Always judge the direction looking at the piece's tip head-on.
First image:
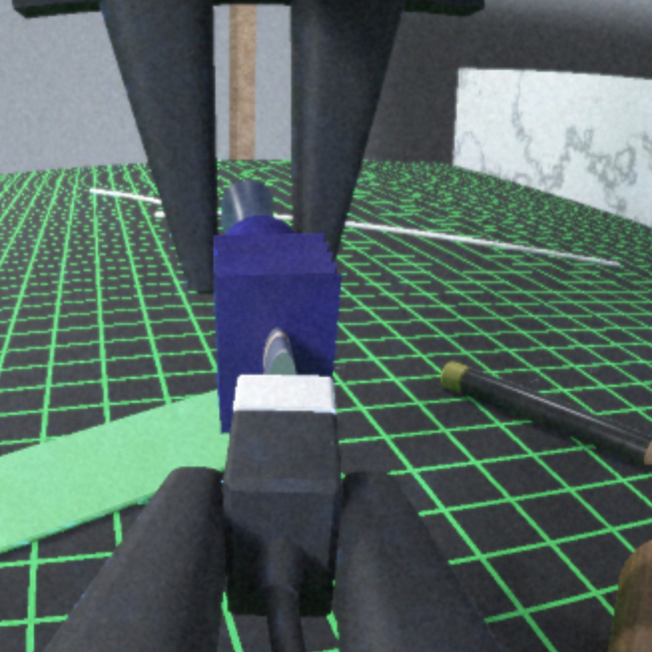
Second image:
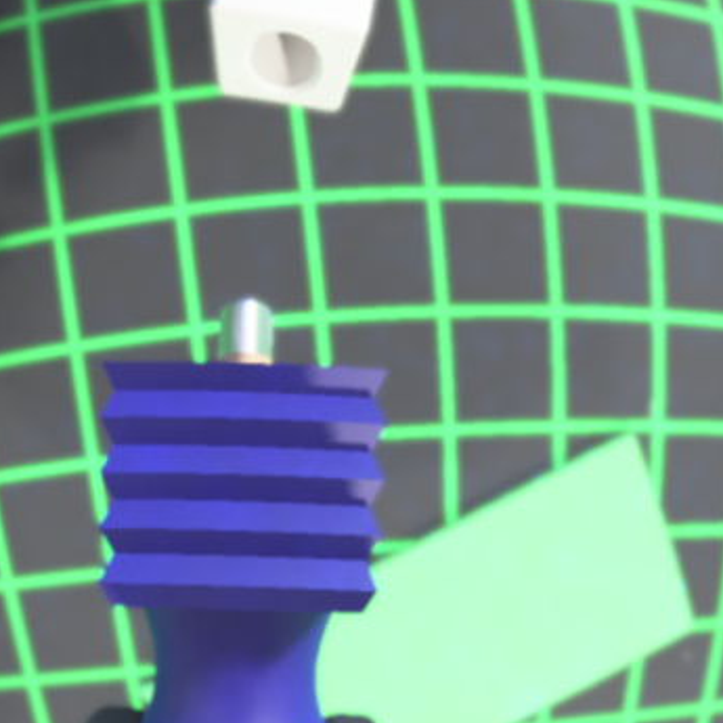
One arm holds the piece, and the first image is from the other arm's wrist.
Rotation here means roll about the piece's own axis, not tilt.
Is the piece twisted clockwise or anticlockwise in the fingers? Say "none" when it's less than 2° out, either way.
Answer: none
